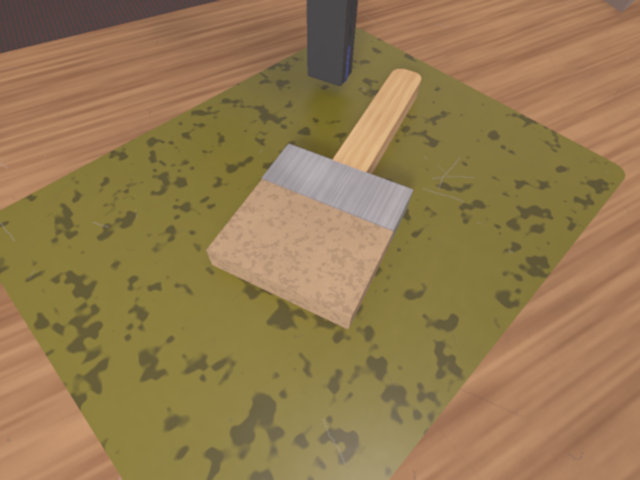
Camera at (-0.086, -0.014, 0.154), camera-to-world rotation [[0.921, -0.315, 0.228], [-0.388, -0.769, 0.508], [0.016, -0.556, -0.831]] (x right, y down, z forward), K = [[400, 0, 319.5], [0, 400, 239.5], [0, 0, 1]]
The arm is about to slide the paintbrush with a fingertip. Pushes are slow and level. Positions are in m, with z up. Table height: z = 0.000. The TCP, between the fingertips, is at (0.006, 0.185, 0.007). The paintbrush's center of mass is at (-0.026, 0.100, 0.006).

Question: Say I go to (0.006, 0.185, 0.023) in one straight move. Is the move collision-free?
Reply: Yes
